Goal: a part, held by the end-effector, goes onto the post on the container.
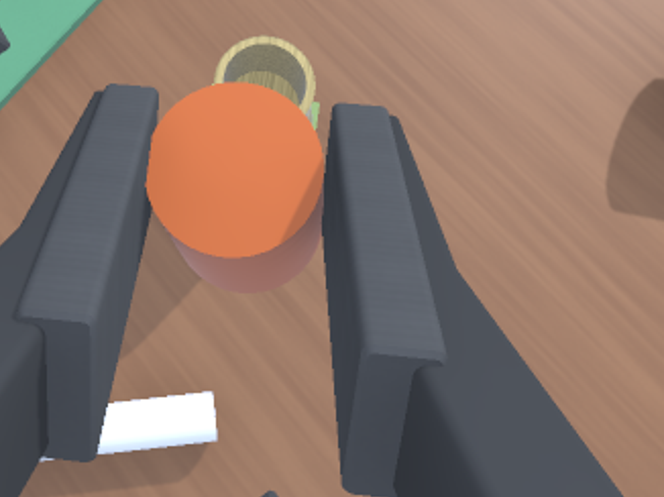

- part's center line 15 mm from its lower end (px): (238, 182)

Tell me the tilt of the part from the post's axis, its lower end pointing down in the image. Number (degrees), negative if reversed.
7

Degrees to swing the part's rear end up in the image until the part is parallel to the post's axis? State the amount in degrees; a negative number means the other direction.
-7
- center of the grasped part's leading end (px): (247, 213)
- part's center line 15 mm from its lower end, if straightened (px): (249, 195)

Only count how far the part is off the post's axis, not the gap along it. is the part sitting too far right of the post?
no

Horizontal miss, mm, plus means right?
-3.9 mm
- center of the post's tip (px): (264, 82)
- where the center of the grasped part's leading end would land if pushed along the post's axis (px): (245, 225)
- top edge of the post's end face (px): (262, 35)

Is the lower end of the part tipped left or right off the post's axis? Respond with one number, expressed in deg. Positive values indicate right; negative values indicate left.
5

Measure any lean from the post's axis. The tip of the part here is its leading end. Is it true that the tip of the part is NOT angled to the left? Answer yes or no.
yes
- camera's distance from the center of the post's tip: 14.5 cm

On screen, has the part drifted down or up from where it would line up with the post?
Down
